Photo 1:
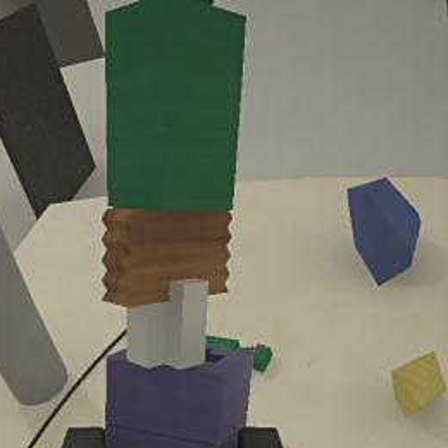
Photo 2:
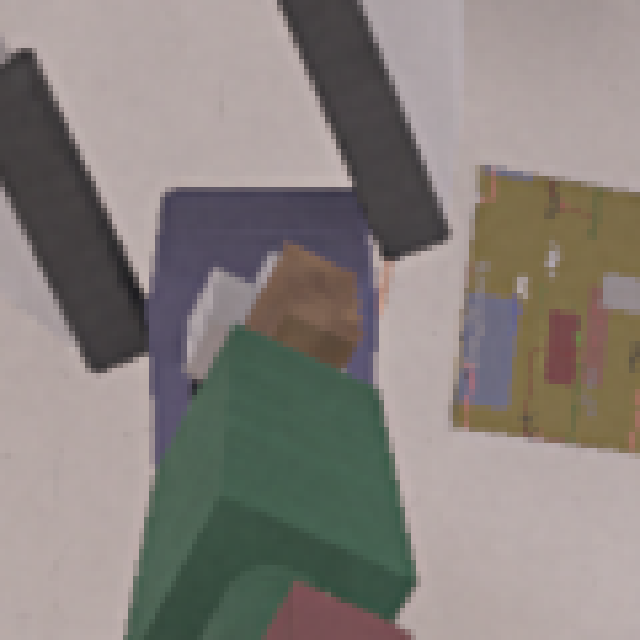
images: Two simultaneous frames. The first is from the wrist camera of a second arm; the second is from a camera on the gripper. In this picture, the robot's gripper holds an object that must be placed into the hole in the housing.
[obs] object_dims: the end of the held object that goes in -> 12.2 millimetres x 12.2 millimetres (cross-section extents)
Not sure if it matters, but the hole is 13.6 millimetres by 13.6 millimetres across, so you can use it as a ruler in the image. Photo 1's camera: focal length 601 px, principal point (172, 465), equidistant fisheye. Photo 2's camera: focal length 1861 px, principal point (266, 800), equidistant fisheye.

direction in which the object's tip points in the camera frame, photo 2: [0.00, -0.59, 0.81]
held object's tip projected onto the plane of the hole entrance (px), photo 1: (166, 361)
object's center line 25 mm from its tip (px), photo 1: (170, 200)
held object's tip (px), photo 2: (266, 319)
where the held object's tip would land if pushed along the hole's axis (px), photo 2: (266, 316)
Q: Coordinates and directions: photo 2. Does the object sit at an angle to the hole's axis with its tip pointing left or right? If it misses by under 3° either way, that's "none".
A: none
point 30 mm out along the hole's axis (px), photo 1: (193, 177)
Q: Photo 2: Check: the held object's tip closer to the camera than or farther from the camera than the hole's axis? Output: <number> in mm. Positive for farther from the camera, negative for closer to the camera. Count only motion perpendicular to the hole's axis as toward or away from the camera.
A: -7.1
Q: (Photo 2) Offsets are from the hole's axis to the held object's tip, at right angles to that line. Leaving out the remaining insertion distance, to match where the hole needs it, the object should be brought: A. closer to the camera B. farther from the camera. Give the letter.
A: B
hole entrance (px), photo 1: (183, 353)
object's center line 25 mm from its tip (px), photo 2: (265, 438)
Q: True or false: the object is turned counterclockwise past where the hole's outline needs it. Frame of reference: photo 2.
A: False
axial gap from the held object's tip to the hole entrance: 0.7 mm
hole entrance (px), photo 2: (263, 387)
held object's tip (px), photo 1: (166, 357)
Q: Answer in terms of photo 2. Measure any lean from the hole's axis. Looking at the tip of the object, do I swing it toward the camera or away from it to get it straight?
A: Toward
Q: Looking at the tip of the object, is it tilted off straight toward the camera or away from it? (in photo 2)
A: Away
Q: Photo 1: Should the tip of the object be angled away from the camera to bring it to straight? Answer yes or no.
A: no
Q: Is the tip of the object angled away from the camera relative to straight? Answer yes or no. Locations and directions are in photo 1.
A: yes
